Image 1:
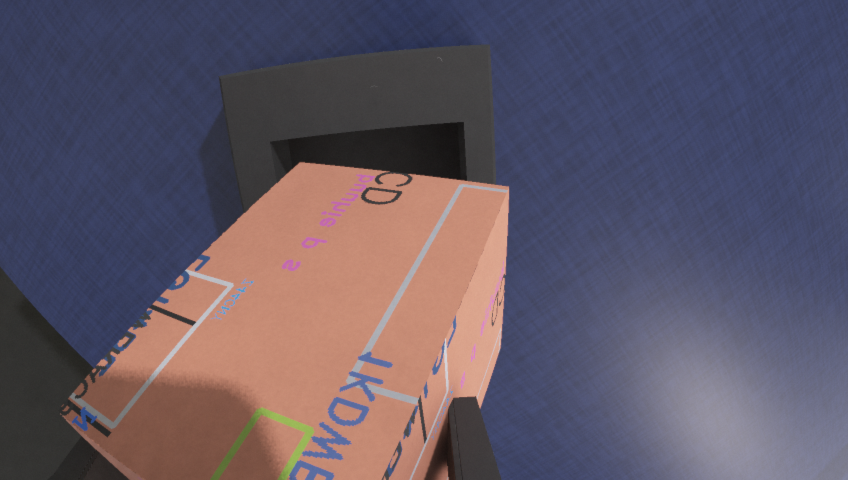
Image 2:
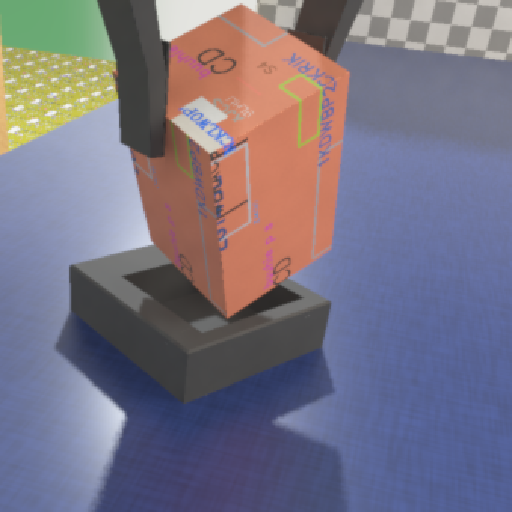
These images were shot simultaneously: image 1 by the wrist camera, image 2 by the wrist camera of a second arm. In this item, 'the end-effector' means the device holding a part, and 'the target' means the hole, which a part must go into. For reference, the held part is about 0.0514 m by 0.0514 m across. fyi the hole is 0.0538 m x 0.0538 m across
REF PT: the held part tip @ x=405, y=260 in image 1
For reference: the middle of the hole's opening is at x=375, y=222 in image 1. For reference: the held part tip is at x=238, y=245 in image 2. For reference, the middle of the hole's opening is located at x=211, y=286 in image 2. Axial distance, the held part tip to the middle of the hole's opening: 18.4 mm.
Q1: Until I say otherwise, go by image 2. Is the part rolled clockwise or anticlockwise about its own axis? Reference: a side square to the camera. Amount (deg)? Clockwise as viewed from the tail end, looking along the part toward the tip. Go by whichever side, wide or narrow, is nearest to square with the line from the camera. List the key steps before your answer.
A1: Across its tip, its midline runs from x=187, y=277 to x=288, y=213
Square to the camera, that would run from x=175, y=250 to x=303, y=239
So it's rolled about 35° anticlockwise
Final answer: 35° anticlockwise

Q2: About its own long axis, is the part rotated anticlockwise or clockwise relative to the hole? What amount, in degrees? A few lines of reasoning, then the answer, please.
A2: Across its tip, its midline runs from x=187, y=277 to x=288, y=213
Matched to the hole, that would run from x=188, y=279 to x=286, y=212
So it's rolled about 3° clockwise
Final answer: 3° clockwise

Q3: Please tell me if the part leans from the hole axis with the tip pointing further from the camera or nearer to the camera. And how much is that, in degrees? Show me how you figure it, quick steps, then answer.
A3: If it were straight, the part would be seen about 67° from end-on
It's seen about 42° from end-on
Its tail end leans 67 - 42 = 25° nearer to the camera, so its tip points further from the camera
Final answer: 25° further

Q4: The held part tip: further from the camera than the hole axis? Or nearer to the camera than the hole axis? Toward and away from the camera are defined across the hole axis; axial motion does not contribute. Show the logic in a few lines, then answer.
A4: Image 2: tip at x=238, y=245, hole at x=211, y=286
Image 1: tip at x=405, y=260, hole at x=375, y=222
Let g be the gap along the axis, d the offset away from image 2's camera, and s the offset to the right in image 2
s ≈ 9.0 mm
In image 2 it looks 17.7 mm out along the axis: 0.89 g + 0.45 d - 0.01 s = 17.7
In image 1 it looks 8.2 mm out along the axis: 0.37 g - 0.83 d + 0.43 s = 8.2
Solving: g = 18.5 mm, d = 3.0 mm
Final answer: Further

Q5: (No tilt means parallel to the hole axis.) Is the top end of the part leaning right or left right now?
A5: Left
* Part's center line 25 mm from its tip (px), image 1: x=363, y=330
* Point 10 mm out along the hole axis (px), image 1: x=373, y=235
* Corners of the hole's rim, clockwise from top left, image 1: x=269, y=141, x=463, y=121, x=472, y=295, x=302, y=308
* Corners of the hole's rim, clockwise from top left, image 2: x=121, y=275, x=219, y=250, x=304, y=297, x=202, y=332
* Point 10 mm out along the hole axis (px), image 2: x=214, y=264
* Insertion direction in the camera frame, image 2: [-0.07, 0.83, 0.55]
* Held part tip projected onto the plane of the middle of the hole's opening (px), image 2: x=233, y=286
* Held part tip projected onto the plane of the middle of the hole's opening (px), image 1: x=406, y=232

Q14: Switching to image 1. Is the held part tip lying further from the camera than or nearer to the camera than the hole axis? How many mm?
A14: 2.4 mm further

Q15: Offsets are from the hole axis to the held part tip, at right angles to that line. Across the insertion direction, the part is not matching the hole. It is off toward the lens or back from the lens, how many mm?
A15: Back from the lens, 2.4 mm.

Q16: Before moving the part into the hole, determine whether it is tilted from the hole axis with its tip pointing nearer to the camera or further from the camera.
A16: Nearer

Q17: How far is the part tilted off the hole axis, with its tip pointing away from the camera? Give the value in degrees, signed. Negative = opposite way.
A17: -18
